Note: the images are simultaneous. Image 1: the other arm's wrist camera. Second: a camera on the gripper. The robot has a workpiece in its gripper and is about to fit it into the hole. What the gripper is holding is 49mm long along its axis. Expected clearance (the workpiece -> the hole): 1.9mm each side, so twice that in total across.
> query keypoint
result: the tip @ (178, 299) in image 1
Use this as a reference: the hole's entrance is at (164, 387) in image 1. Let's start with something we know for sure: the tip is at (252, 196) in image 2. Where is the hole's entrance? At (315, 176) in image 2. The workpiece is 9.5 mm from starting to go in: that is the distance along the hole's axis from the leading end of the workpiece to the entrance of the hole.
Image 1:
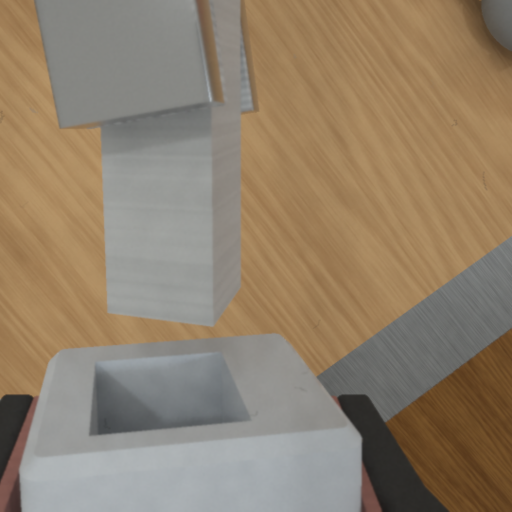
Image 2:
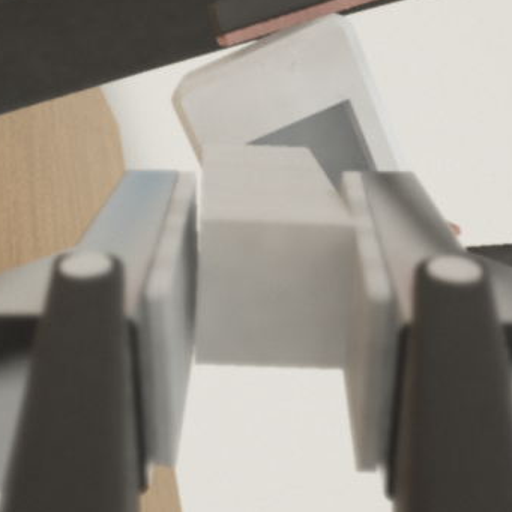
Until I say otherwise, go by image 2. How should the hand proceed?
Swing the workpiece's back end 2.0° to the left, pivoting on its tip. Twist it 26.6° anticlockwise, as seen from its back end. Move the workpiece 11.3 mm to the right. Then guide it straight in.

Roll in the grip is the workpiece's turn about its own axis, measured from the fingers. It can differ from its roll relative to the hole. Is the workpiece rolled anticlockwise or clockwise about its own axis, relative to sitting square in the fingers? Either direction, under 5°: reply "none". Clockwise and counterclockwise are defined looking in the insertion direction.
none
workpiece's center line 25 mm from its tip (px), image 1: (175, 148)
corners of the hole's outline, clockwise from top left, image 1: (95, 361), (221, 351), (252, 420), (88, 436)
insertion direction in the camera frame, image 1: [0.02, 0.99, 0.10]
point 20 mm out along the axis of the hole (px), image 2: (326, 205)
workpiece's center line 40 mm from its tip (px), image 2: (268, 271)
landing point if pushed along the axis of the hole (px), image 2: (251, 183)
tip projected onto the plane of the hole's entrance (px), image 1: (179, 354)

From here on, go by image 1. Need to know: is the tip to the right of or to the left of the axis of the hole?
right

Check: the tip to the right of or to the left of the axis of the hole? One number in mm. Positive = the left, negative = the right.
-2.5
